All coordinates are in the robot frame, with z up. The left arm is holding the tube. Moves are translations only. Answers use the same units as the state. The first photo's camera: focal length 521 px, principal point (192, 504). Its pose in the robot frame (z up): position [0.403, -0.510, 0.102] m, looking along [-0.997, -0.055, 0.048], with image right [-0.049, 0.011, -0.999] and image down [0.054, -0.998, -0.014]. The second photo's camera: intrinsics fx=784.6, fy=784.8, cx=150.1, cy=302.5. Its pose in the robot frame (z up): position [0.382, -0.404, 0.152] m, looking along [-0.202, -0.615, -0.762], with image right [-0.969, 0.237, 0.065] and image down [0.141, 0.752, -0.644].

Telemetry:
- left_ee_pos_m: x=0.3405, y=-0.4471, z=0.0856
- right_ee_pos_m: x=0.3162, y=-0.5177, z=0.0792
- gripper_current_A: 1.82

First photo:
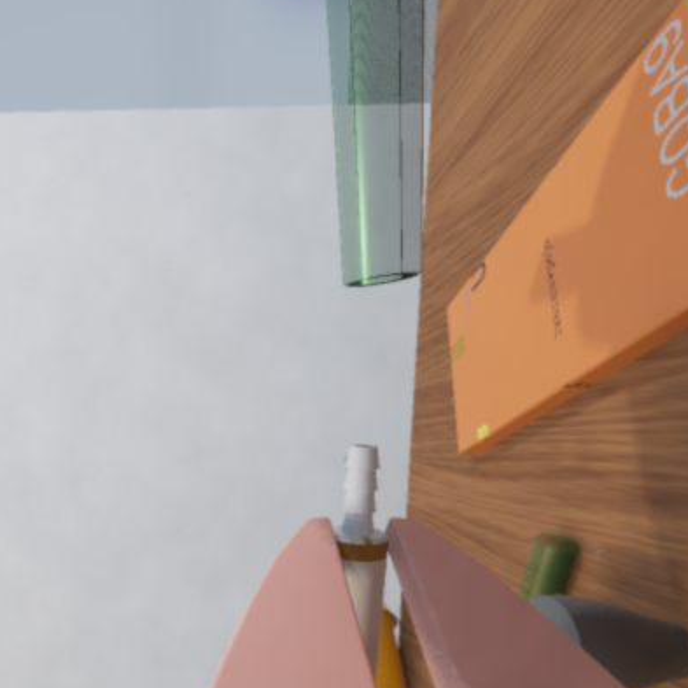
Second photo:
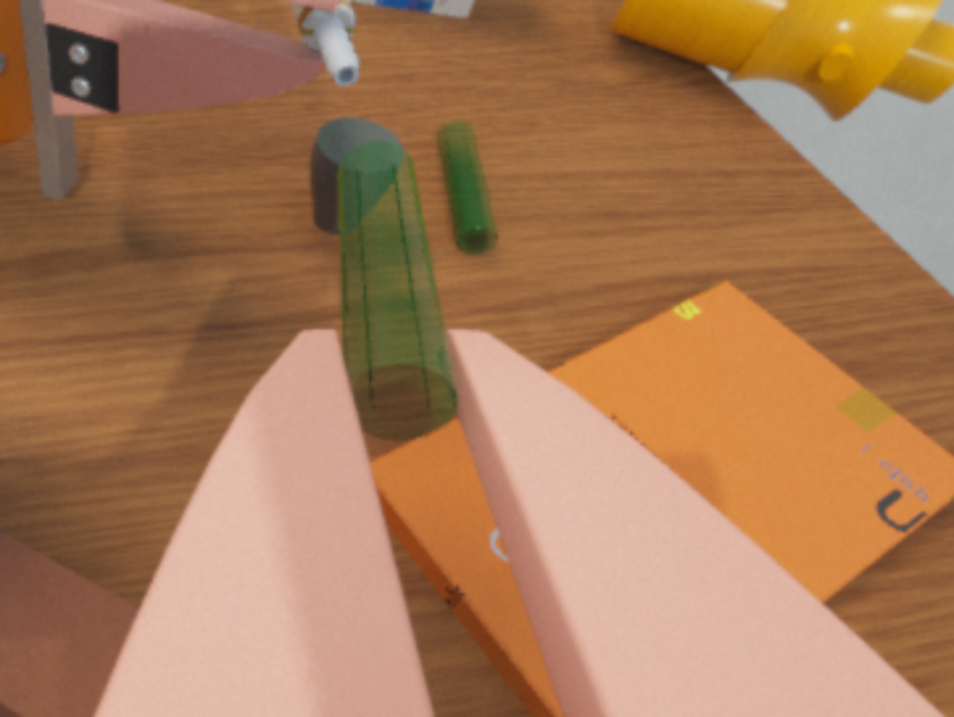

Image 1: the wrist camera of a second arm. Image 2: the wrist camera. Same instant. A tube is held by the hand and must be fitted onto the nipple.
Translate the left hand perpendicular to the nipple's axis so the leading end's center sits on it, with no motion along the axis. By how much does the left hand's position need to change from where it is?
x=-0.0010, y=0.0002, z=0.0004
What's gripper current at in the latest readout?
1.82 A
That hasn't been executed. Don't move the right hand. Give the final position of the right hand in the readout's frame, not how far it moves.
x=0.3162, y=-0.5177, z=0.0792
